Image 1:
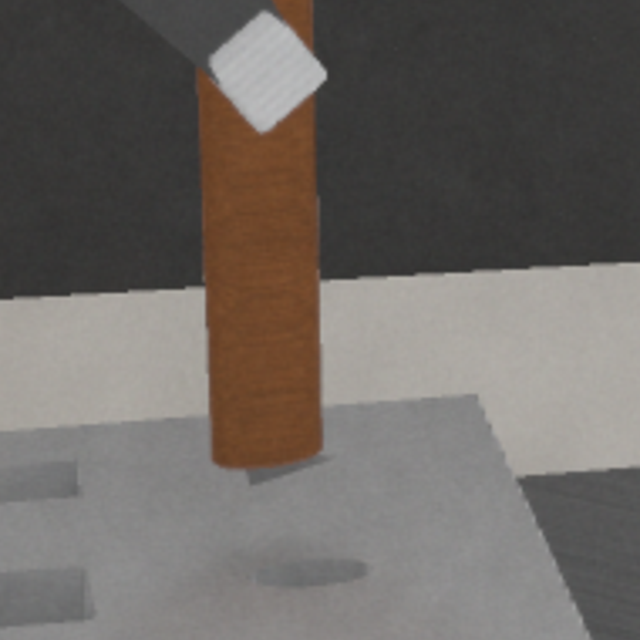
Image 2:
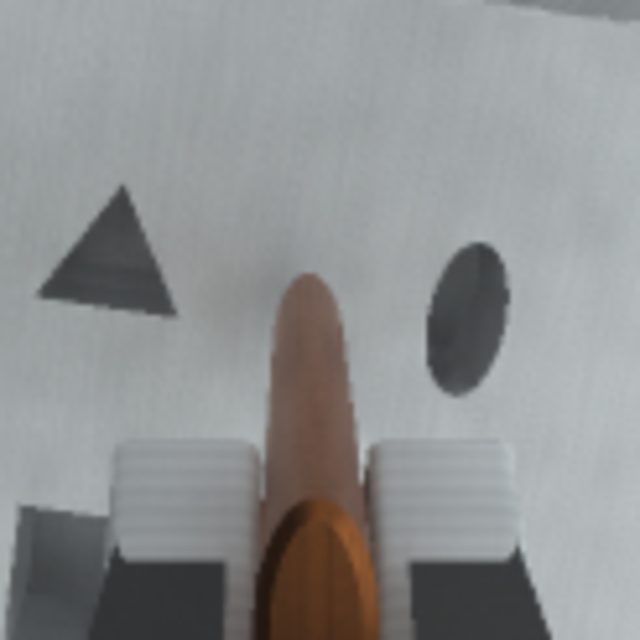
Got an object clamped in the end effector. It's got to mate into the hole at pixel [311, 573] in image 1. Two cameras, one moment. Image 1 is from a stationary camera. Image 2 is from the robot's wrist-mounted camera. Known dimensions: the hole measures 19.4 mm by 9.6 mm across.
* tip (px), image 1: (267, 460)
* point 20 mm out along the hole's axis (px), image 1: (307, 452)
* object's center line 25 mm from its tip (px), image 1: (263, 308)
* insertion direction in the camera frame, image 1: [0.01, 0.90, 0.44]
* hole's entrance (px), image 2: (467, 320)
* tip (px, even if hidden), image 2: (308, 348)
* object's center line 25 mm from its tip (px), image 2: (309, 399)
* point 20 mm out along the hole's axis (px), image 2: (488, 358)
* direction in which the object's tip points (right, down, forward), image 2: [0.02, -0.24, 0.97]
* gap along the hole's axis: 10.9 mm
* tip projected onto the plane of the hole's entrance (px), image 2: (305, 327)
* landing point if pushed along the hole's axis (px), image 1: (270, 524)

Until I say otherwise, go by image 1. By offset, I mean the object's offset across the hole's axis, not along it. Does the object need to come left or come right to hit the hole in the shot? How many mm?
Right, 6.1 mm

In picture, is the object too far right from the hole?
No

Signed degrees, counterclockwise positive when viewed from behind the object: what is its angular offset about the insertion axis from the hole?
+9

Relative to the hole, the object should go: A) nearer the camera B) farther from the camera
A

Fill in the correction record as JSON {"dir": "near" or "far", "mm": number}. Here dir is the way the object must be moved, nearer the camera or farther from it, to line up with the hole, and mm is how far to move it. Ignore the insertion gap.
{"dir": "near", "mm": 18.6}

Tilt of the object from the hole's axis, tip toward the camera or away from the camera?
toward

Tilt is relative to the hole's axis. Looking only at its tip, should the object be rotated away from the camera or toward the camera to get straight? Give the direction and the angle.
Away from the camera, 2°
